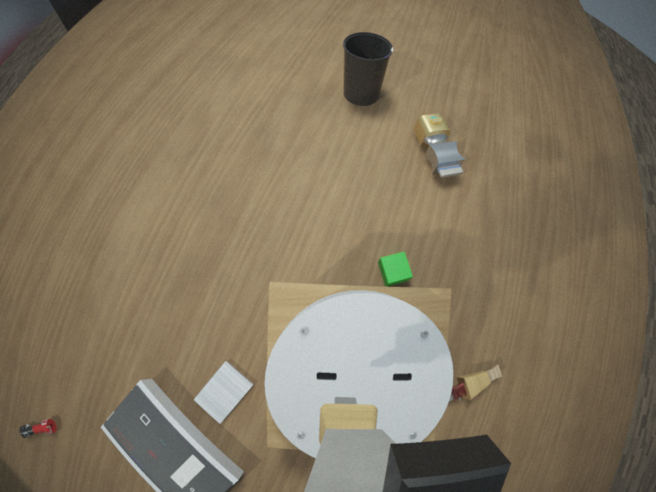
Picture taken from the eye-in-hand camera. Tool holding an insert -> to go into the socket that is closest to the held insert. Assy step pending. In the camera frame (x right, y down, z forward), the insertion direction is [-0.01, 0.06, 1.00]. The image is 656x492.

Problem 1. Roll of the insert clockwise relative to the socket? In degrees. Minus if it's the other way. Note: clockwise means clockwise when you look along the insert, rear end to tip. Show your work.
Across its tip, its midline runs from (335, 399) to (355, 400)
Matched to the socket, that would run from (335, 399) to (355, 400)
So it's rolled about 0°
=> 0
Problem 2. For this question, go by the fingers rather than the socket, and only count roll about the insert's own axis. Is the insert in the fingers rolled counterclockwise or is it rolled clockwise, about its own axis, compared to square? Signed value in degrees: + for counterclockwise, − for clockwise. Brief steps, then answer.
Across its tip, its midline runs from (335, 399) to (355, 400)
Square in the fingers, that would run from (335, 399) to (355, 400)
So it's rolled about 0°
=> 0
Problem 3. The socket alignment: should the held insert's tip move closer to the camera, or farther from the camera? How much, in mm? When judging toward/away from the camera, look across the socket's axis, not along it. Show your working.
Tip at (345, 400), socket at (326, 376)
Gap along the axis ≈ 27.1 mm
Pushed straight in, it lands at (342, 380)
Its miss has a component of 5.5 px farther from the camera
Scale that way ≈ 1.7 px/mm
Offset = 5.5 / 1.7 = 3.2 mm
=> 3.2 mm closer
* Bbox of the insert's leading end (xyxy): [334, 396, 355, 403]
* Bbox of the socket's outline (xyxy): [317, 372, 336, 379]
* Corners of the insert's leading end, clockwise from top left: (335, 396), (355, 397), (355, 403), (334, 402)
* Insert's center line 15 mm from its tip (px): (346, 413)
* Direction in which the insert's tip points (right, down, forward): [0.01, 0.07, 1.00]
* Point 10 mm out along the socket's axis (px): (326, 382)
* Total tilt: 1°
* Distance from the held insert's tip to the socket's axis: 8.9 mm
